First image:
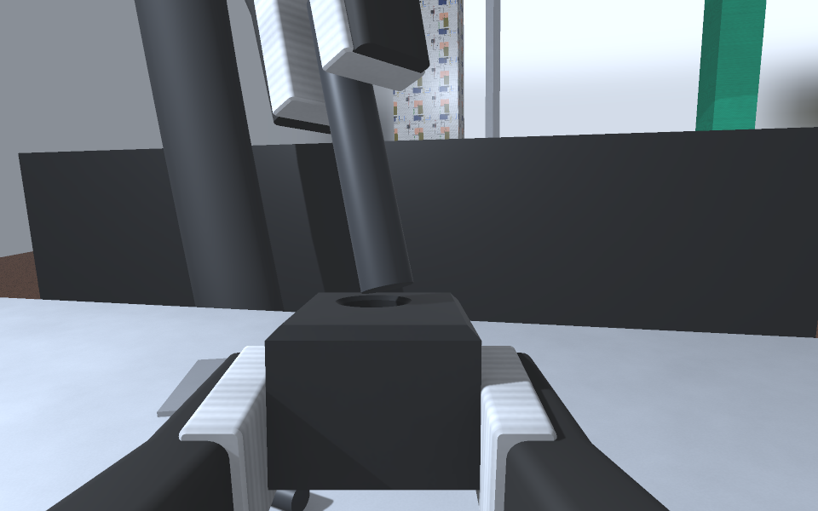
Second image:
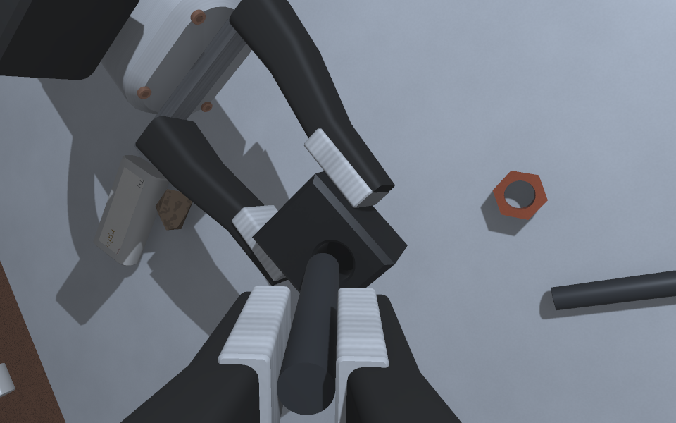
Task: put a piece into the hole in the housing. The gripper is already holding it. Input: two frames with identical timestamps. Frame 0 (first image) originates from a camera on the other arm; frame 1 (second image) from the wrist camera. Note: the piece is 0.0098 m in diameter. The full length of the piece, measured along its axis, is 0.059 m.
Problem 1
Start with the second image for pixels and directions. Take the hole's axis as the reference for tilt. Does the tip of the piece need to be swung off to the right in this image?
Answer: Yes.
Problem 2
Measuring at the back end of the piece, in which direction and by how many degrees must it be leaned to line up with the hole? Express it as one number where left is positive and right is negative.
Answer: +18°
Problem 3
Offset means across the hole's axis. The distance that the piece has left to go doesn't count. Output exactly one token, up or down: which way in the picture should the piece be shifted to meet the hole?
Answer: up
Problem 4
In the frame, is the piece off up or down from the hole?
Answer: down
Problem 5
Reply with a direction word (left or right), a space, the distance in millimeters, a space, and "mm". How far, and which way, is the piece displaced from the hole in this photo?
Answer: left 2.2 mm
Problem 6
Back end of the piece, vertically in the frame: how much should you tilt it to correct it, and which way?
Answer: 2°, up
